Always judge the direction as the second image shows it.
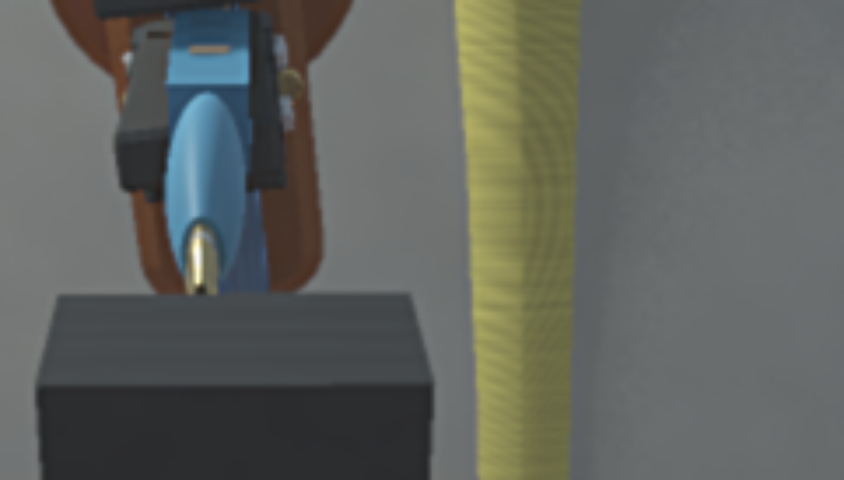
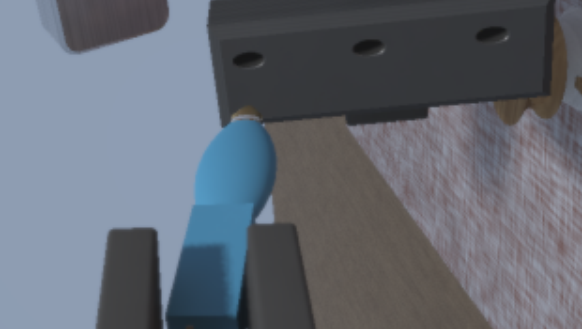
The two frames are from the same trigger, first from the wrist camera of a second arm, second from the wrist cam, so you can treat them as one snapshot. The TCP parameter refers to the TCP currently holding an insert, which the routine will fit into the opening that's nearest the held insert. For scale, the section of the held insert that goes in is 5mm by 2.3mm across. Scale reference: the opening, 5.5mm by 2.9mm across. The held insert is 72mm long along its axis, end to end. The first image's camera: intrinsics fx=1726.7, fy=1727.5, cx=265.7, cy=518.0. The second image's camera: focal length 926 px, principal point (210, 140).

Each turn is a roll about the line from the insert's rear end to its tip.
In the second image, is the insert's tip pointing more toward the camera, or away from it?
Away
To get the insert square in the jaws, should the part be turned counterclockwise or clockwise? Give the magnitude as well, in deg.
Clockwise, 6°
